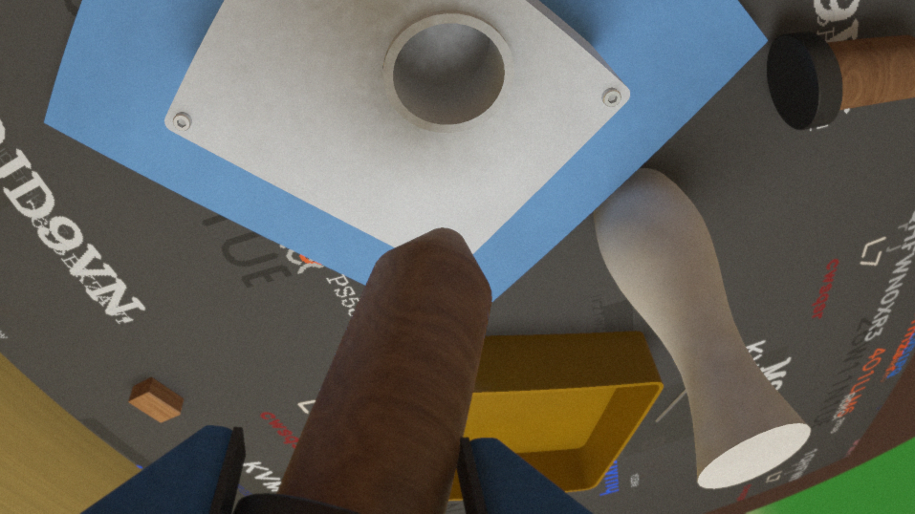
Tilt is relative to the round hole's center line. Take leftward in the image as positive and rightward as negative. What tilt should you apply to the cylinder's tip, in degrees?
16°

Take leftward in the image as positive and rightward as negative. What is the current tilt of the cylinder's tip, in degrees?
-16°

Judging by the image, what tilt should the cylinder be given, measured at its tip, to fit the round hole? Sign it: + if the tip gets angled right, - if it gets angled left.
-16°

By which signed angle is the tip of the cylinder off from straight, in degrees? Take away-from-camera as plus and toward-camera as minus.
+3°

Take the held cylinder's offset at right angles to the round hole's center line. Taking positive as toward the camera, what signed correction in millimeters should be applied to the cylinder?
+32 mm

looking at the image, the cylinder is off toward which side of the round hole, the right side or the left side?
the left side

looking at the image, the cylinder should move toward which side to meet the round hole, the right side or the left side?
the right side
